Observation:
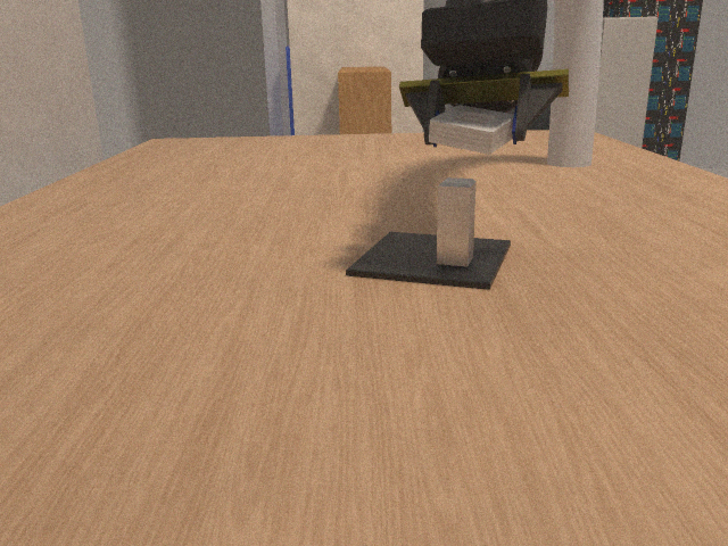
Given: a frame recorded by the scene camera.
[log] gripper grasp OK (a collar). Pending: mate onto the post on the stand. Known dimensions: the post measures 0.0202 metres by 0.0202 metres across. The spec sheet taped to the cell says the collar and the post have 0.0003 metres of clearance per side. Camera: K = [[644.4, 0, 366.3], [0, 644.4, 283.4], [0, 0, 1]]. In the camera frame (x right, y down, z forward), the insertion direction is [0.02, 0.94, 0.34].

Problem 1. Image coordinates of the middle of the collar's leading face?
[472, 139]
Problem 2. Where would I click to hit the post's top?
[457, 180]
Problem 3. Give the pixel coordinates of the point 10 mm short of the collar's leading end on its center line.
[474, 123]
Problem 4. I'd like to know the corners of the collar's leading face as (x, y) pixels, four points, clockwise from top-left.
[427, 141], [457, 125], [516, 136], [490, 154]
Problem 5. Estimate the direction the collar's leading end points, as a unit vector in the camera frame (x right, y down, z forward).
[-0.01, 0.86, 0.51]
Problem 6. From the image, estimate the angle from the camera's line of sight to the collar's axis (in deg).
72°
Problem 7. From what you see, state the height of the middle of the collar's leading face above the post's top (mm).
24.8 mm
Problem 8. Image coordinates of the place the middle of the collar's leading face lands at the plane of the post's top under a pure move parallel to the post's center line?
[471, 178]
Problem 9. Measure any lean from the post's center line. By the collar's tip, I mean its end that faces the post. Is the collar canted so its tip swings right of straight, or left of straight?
Left
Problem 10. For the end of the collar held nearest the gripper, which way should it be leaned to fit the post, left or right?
left
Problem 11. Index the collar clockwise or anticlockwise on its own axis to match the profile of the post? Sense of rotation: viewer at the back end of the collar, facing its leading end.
Anticlockwise
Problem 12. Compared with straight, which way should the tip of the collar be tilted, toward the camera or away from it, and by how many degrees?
Toward the camera, 10°
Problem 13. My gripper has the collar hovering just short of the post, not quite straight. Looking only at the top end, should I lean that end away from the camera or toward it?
Away from the camera.
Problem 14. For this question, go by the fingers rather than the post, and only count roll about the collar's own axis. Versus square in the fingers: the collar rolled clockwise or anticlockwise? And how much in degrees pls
Clockwise, 15°
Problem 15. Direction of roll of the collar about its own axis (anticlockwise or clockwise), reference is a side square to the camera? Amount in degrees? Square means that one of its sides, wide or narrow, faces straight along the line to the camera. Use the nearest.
Clockwise, 23°
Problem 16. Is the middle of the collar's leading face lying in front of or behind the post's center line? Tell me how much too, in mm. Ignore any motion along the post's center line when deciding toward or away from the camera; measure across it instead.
Hard to tell from this view: somewhere between 4.0 mm in front and 11.0 mm behind. I'd look again from closer, or from another side.
